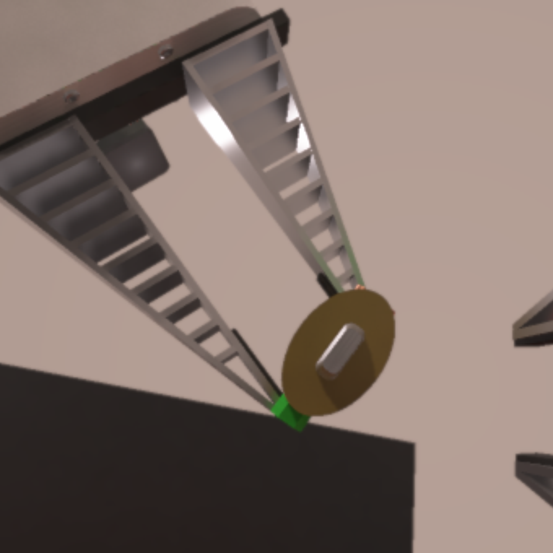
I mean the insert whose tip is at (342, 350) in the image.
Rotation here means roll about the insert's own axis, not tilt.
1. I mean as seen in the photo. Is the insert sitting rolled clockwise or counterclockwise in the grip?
Counterclockwise

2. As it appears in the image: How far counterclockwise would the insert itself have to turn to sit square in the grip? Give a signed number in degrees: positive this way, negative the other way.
-19

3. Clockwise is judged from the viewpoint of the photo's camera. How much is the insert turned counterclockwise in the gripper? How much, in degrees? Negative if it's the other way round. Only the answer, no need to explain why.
19
